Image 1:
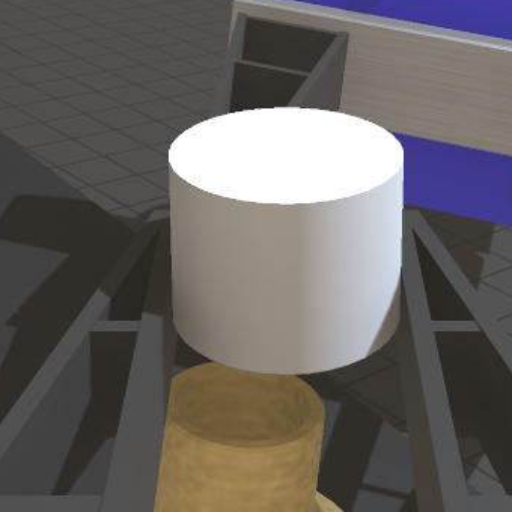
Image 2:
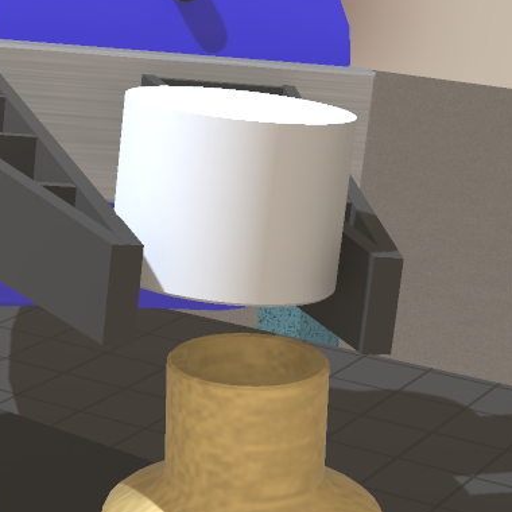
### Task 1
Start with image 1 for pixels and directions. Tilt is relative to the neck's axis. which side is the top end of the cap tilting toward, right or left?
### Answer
left
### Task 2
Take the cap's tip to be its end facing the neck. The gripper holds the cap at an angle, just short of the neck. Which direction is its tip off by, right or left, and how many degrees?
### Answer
Right, 5 degrees
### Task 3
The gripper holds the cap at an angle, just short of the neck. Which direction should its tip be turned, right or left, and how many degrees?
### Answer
Left, 5 degrees
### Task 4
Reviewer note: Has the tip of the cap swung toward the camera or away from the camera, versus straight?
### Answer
The tip has swung 3° away from the camera.
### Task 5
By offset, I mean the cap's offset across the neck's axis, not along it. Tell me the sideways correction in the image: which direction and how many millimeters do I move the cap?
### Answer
Left, 3.3 mm
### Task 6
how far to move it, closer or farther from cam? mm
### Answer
closer, 1.6 mm
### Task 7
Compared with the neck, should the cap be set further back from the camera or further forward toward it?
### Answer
Further forward
